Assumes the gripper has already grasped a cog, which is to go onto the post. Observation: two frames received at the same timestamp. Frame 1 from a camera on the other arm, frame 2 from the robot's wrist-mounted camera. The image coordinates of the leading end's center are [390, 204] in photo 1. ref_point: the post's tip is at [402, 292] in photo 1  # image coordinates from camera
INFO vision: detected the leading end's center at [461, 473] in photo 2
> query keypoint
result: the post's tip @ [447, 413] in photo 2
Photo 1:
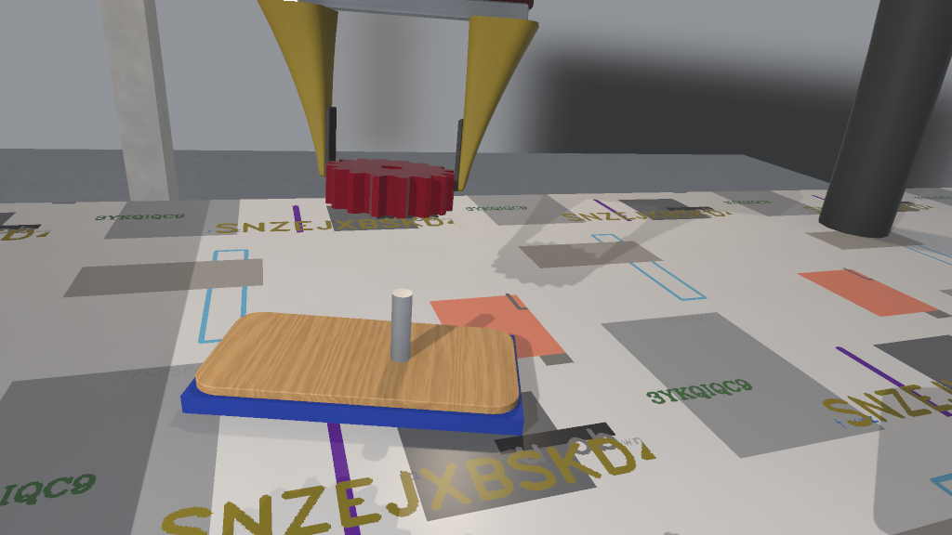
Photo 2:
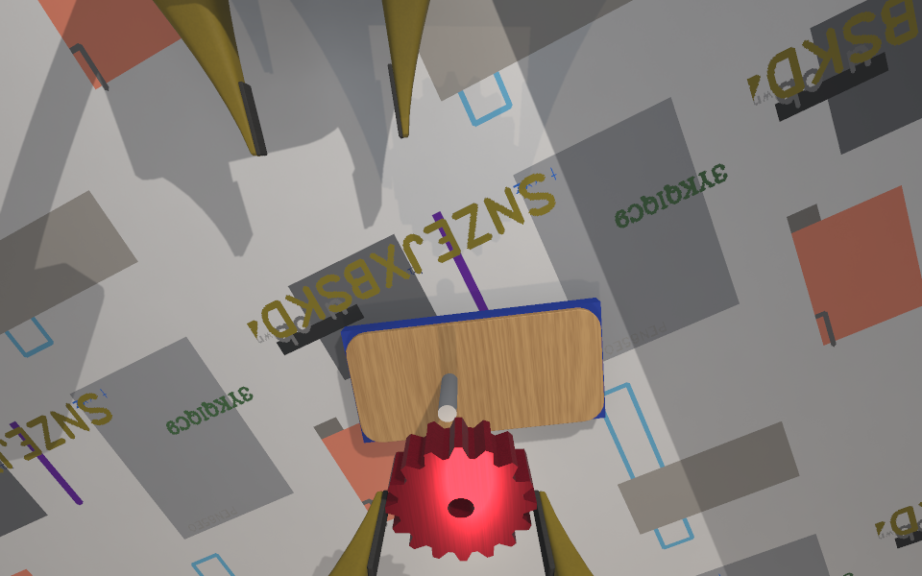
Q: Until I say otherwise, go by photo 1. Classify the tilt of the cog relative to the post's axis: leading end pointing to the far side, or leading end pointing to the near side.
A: near side
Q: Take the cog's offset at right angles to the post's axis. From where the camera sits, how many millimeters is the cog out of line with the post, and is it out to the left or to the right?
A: 5.9 mm, to the left
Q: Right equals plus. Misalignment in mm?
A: -5.9 mm
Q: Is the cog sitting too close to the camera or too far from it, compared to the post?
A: Too far
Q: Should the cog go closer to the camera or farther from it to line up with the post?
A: Closer
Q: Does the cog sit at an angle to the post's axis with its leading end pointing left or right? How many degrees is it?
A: left, 1°
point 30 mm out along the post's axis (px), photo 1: [404, 223]
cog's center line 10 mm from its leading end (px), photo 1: [391, 178]
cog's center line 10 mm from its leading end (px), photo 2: [461, 497]
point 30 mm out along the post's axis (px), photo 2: [443, 458]
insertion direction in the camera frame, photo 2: [0.01, -0.25, 0.97]
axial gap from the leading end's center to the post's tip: 36.5 mm
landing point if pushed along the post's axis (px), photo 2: [461, 416]
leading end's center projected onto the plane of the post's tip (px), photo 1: [388, 289]
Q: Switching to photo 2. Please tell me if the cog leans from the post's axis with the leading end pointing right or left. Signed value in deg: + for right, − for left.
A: -1
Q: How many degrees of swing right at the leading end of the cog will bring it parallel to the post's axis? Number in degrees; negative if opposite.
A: 1
